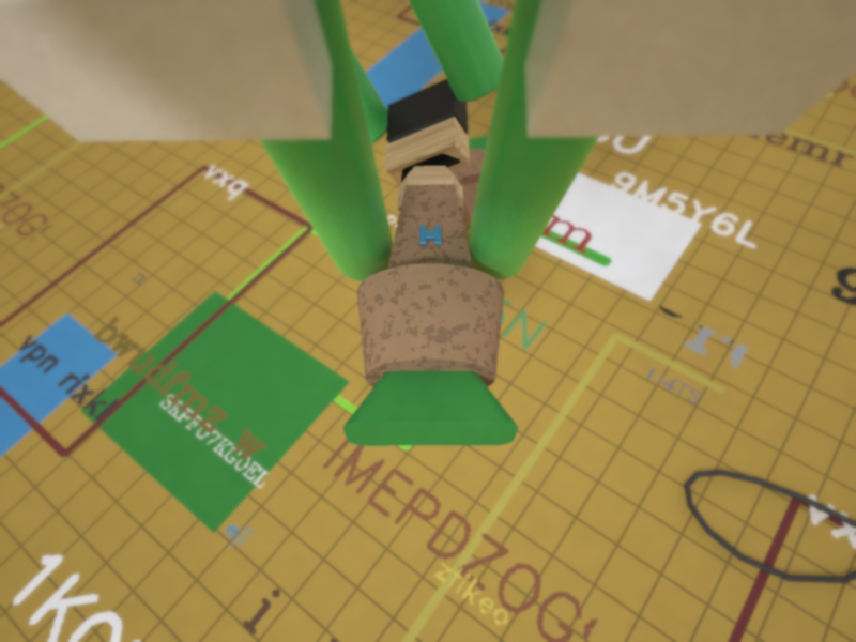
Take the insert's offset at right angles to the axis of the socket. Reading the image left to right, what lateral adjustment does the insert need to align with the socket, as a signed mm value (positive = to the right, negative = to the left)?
-0.8 mm
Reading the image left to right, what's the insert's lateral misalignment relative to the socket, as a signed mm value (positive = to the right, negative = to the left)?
+0.8 mm
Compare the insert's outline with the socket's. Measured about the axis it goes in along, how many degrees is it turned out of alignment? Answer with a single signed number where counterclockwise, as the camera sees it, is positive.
-28 degrees
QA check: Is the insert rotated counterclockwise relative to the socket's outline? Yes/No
No
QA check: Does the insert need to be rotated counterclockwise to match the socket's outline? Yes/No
Yes
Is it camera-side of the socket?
Yes.
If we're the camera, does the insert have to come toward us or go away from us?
away from us
